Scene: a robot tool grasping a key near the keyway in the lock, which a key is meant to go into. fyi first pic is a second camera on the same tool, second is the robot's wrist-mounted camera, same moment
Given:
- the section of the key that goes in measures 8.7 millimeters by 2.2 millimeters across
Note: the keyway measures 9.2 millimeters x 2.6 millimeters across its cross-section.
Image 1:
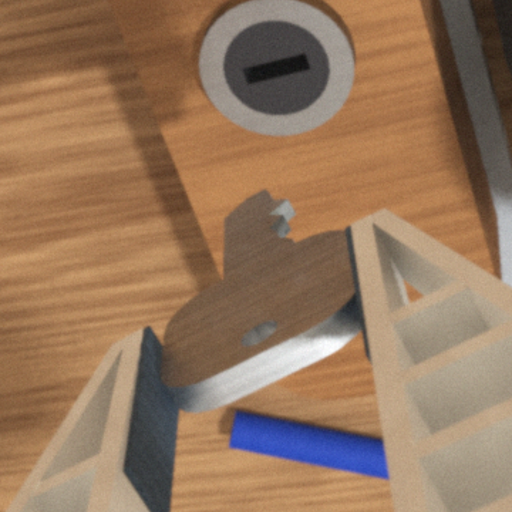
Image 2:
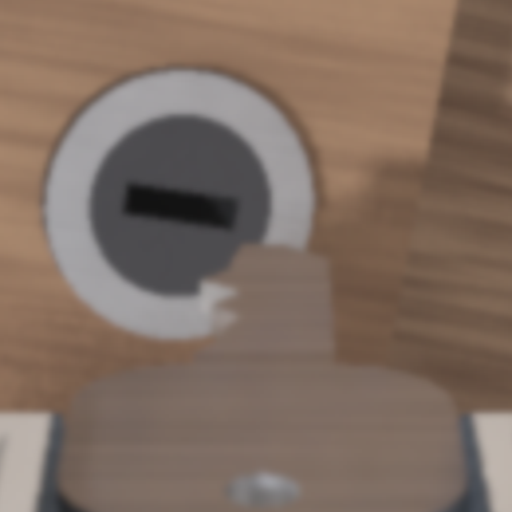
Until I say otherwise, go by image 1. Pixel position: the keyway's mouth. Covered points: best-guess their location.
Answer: (276, 68)
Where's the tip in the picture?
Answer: (260, 201)
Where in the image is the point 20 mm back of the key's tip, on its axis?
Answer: (263, 264)
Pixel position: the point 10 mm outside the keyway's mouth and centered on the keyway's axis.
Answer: (270, 105)
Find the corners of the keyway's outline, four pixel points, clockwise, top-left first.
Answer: (242, 68), (305, 53), (310, 69), (247, 84)
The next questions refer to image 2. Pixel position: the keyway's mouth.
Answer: (180, 206)
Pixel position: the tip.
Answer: (262, 258)
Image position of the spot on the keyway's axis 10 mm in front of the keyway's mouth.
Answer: (203, 228)
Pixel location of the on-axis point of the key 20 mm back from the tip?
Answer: (262, 371)
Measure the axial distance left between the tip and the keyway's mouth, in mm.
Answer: 30.5
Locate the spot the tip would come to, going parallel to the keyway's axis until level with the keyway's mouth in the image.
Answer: (184, 186)
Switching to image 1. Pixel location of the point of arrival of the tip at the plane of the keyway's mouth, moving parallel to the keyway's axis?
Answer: (279, 79)
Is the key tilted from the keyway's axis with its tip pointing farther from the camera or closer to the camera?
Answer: farther
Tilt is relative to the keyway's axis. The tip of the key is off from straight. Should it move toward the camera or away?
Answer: toward
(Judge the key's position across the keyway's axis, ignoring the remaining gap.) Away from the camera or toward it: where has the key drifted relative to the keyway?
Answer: Away from it
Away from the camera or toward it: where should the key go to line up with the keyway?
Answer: Toward it
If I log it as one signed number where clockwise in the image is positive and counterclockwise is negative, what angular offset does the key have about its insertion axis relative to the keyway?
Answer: -11°
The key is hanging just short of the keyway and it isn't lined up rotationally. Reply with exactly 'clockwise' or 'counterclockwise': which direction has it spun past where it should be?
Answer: counterclockwise
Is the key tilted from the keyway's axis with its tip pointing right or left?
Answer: left
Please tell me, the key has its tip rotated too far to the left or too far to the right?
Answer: Too far to the left.
